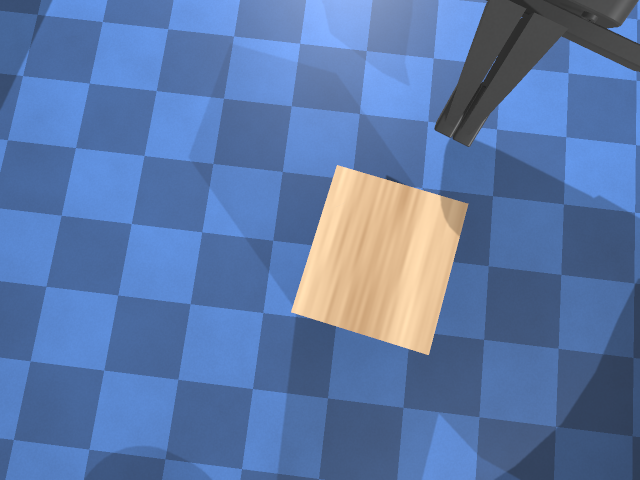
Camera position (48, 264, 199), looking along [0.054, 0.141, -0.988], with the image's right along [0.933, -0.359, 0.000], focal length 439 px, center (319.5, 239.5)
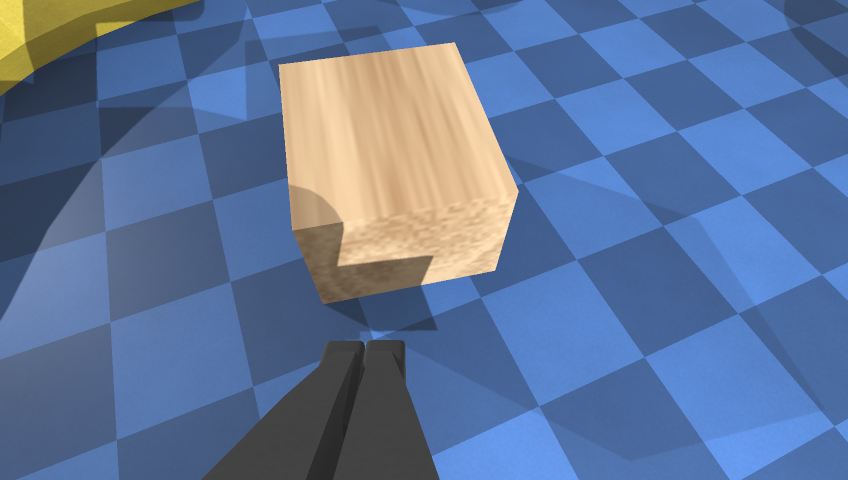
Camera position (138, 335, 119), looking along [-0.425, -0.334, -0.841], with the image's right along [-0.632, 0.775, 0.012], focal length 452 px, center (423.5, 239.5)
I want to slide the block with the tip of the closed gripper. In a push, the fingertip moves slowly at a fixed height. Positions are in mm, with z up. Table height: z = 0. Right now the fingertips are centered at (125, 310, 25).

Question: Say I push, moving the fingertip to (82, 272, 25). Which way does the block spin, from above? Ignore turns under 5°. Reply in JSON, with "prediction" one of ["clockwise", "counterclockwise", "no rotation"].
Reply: {"prediction": "clockwise"}

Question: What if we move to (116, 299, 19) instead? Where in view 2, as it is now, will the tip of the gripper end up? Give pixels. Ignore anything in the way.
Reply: (362, 326)
